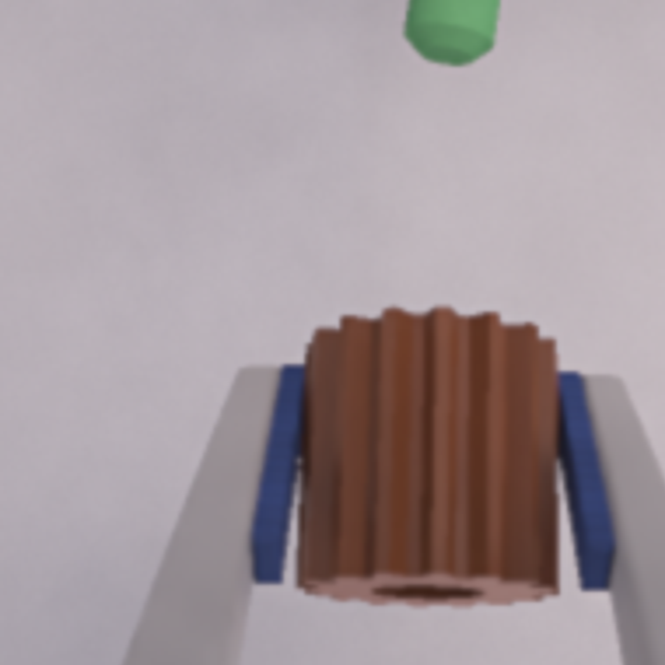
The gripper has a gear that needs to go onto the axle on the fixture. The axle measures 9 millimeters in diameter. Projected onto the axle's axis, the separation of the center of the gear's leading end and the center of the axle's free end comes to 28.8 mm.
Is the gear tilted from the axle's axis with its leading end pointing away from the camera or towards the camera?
Away

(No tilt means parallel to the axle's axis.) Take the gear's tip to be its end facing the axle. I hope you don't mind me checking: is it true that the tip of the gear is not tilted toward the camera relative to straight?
Yes

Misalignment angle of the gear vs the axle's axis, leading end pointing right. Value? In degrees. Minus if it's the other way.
-6.7

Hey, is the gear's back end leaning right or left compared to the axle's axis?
Right

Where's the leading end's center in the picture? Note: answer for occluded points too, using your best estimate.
(432, 350)

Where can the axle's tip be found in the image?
(446, 56)

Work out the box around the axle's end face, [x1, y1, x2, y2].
[418, 46, 473, 65]

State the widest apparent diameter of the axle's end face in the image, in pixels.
56 px

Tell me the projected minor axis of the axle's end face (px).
18 px

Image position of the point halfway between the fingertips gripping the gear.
(430, 388)

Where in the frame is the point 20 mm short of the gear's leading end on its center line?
(428, 563)

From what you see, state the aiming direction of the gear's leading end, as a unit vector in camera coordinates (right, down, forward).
[0.02, -0.97, 0.25]

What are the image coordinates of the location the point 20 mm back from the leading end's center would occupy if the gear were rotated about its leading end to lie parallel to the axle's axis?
(401, 562)

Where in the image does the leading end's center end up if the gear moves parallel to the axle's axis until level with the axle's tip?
(474, 58)

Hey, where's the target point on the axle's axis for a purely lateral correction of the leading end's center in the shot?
(402, 346)

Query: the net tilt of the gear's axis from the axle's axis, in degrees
15.3 degrees
